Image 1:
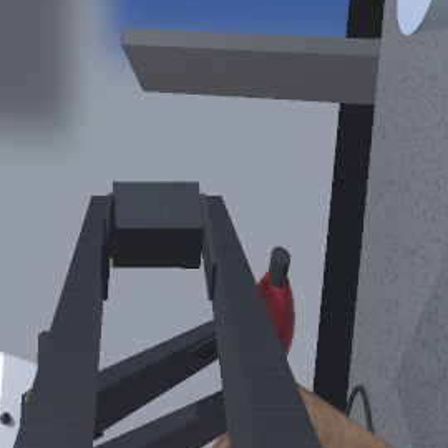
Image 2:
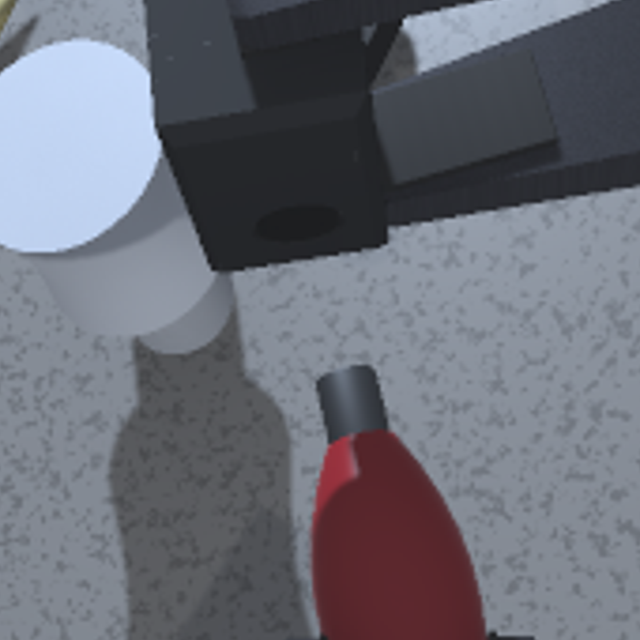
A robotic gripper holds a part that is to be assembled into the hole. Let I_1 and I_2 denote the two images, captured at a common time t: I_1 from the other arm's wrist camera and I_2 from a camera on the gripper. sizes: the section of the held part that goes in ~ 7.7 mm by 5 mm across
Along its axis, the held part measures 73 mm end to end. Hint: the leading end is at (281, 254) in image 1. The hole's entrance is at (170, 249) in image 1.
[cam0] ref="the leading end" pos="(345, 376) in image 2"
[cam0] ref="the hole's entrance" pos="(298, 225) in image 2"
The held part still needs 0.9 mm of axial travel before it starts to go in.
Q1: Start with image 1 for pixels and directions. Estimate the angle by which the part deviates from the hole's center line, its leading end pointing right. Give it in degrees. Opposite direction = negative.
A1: -1
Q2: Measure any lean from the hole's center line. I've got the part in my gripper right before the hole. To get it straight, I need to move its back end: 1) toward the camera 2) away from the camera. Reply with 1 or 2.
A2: 2
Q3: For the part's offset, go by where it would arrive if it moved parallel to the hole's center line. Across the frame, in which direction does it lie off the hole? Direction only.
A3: right
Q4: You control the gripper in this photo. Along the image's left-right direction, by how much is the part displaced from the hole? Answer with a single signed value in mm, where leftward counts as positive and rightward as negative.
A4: -30.7 mm
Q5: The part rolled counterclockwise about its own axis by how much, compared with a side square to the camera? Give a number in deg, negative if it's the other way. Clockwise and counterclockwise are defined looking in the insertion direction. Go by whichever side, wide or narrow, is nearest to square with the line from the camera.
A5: -21
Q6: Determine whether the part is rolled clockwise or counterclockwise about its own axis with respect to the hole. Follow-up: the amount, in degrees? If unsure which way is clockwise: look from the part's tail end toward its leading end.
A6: clockwise, 4°
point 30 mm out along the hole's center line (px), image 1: (167, 316)
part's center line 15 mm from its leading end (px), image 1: (273, 294)
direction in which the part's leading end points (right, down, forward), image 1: [-0.01, -0.80, -0.60]
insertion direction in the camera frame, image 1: [-0.01, -0.73, -0.68]
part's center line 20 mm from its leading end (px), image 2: (380, 526)
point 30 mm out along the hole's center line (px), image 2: (327, 508)
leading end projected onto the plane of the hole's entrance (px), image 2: (344, 369)
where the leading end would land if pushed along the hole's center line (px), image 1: (281, 252)
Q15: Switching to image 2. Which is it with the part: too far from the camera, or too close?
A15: Too far from the camera, 30.9 mm.
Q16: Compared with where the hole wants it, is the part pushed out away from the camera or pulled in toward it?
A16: Pushed out
